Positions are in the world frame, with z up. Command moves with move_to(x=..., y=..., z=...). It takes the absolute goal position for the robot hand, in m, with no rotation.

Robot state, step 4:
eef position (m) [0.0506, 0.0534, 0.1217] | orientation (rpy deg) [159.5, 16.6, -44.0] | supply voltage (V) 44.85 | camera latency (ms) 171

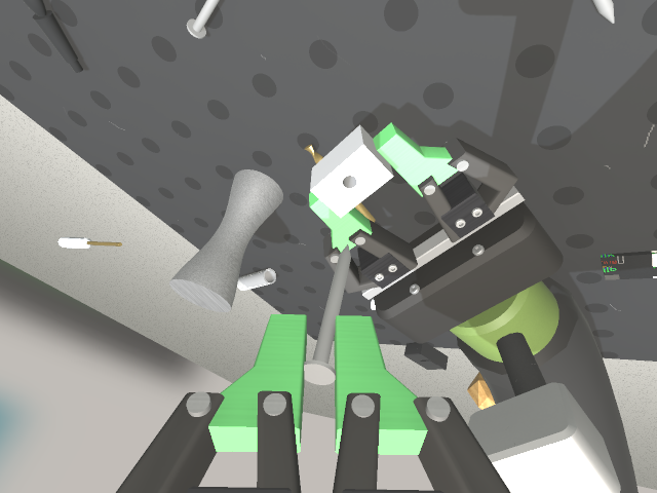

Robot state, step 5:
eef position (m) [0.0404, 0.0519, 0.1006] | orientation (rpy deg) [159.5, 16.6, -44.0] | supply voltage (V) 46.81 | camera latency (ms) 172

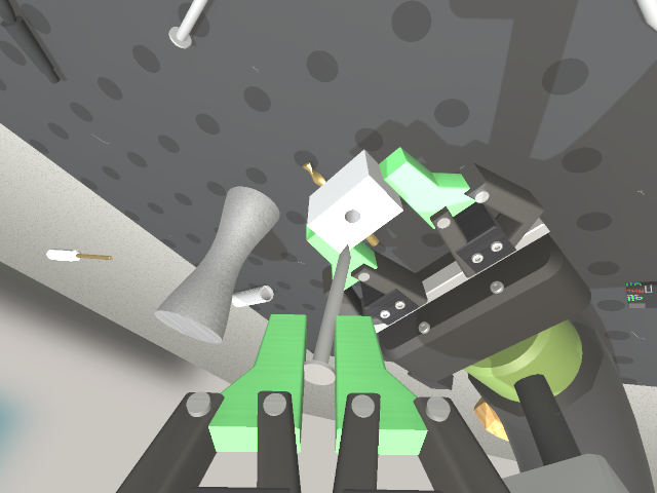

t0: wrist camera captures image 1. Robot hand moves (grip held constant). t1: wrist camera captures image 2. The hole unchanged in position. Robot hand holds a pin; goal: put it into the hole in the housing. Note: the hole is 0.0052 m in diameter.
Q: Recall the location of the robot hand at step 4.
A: [0.0506, 0.0534, 0.1217]
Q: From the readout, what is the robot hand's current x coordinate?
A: 0.0404
